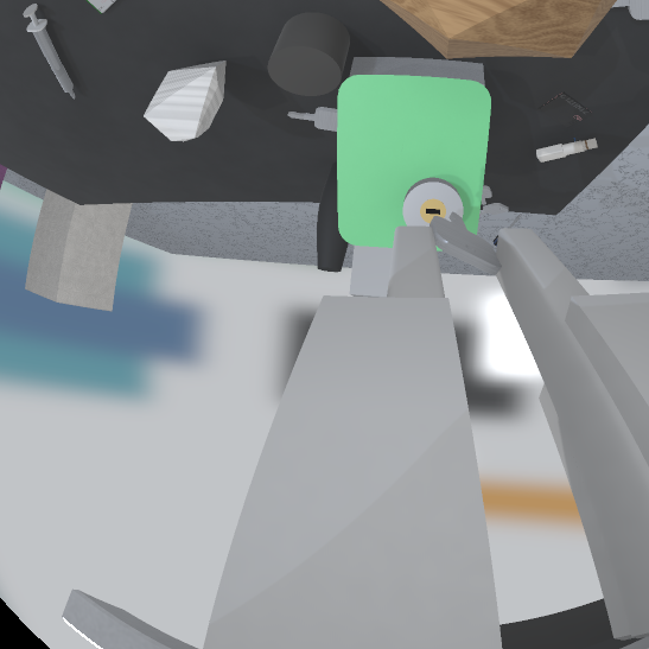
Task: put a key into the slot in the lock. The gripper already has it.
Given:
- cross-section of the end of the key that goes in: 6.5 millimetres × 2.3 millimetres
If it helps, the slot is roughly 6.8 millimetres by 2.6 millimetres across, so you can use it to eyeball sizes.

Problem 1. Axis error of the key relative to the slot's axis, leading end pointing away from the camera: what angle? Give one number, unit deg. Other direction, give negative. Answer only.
1
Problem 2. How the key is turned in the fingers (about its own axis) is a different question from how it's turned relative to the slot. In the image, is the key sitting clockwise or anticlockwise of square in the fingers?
clockwise
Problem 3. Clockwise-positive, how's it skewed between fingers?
+26°
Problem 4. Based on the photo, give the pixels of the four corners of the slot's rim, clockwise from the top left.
[426, 208], [440, 209], [439, 214], [425, 213]
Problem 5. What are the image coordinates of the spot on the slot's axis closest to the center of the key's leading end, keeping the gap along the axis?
[433, 219]
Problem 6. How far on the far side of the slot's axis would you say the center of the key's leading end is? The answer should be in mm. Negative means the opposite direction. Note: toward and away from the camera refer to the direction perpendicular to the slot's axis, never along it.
-0.7
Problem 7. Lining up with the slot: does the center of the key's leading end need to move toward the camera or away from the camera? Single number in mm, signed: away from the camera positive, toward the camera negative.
0.7
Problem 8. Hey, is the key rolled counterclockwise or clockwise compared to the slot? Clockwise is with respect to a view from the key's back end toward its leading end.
clockwise
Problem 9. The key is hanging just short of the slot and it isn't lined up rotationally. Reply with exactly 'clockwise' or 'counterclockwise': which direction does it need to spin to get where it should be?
counterclockwise
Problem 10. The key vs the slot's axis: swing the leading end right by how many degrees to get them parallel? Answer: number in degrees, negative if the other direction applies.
2
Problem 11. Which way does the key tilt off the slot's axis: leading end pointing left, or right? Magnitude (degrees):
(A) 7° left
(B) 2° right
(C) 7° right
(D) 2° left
D
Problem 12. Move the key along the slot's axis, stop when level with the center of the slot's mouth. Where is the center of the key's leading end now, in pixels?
[451, 207]
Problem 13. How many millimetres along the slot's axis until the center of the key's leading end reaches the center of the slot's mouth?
11.3 mm
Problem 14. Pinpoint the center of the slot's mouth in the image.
[433, 211]
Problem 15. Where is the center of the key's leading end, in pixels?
[453, 214]
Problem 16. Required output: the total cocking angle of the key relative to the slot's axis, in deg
2°
